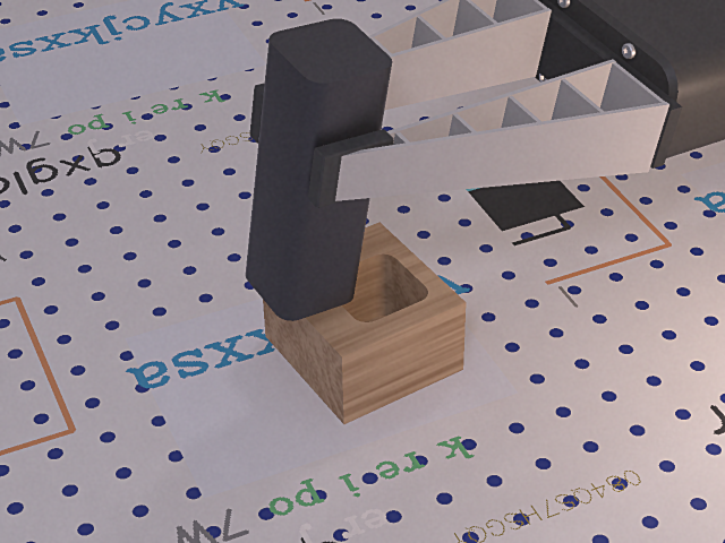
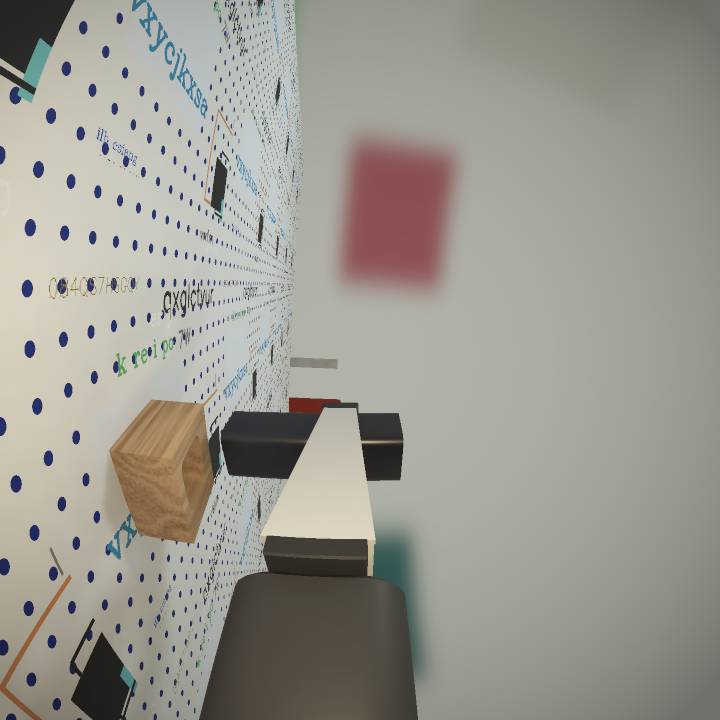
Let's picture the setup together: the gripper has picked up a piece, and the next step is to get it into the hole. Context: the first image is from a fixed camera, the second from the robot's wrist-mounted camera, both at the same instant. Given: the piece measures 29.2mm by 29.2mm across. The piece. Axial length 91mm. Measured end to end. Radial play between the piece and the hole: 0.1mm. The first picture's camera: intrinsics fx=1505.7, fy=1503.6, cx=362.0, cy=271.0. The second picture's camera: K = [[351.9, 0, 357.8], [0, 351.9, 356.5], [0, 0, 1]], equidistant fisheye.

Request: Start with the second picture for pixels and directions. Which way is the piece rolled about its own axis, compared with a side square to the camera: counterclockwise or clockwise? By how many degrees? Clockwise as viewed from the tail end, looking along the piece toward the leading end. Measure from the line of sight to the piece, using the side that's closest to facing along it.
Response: counterclockwise, 35°
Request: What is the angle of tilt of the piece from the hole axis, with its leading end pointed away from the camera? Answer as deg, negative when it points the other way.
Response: 8
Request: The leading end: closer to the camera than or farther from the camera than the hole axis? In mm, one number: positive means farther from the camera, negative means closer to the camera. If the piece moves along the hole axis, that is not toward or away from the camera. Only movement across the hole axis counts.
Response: 23.7
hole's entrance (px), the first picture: [375, 287]
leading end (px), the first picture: [299, 284]
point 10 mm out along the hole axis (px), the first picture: [374, 264]
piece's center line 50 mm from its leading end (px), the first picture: [315, 163]
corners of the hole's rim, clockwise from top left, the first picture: [316, 279], [387, 250], [434, 295], [361, 326]
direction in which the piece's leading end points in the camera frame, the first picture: [-0.13, 0.76, 0.64]
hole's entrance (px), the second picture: [194, 472]
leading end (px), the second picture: [232, 442]
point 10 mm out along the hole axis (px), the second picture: [213, 473]
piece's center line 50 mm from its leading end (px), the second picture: [321, 446]
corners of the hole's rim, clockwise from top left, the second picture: [198, 431], [205, 476], [191, 513], [180, 466]
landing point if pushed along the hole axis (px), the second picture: [208, 440]
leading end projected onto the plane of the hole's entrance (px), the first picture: [301, 317]
